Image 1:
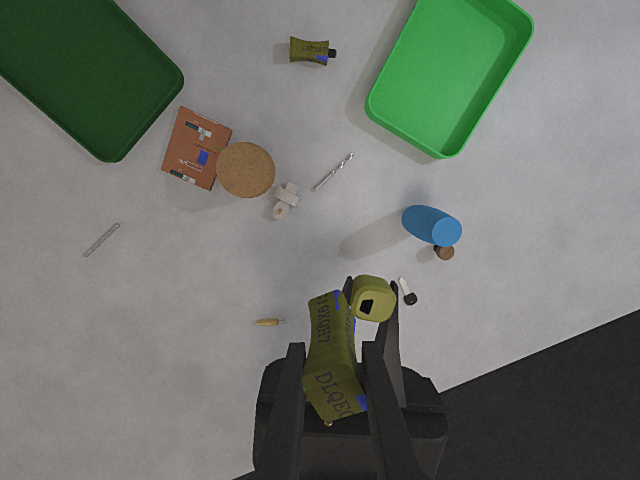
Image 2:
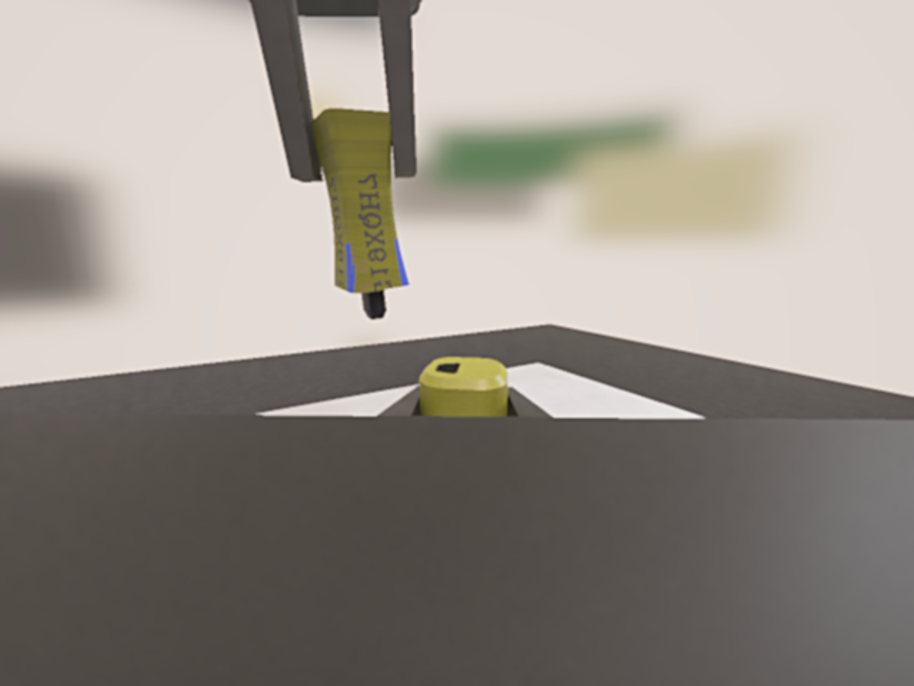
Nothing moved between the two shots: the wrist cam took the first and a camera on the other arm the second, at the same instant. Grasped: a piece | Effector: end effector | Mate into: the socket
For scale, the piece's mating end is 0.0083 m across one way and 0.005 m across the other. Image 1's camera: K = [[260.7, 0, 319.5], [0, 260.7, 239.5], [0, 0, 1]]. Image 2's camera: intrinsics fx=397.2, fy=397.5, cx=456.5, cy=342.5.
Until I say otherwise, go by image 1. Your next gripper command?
Tilt the piece's rear end 4 degrees right, pivoting on its tip. Turn it 39 degrees clockwise, as seen from its rear end. Shift the piece 16 mm right and 16 mm farther from the camera. Then guide it straight in.
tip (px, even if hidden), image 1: (331, 300)
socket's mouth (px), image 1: (366, 306)
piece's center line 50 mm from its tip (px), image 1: (335, 393)
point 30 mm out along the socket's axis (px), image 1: (380, 343)
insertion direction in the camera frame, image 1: [-0.04, -0.30, 0.95]
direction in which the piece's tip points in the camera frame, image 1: [0.02, -0.34, 0.94]
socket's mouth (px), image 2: (447, 367)
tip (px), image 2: (375, 317)
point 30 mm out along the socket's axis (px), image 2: (446, 254)
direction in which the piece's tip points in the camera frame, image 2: [0.06, 0.95, 0.31]
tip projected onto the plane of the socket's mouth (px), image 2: (377, 358)
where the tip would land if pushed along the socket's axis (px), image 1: (330, 288)
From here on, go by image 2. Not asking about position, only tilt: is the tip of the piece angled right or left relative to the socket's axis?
right
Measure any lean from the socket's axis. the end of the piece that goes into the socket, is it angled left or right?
right
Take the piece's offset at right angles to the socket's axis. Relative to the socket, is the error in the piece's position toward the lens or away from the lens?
Away from the lens
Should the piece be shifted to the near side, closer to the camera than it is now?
Yes
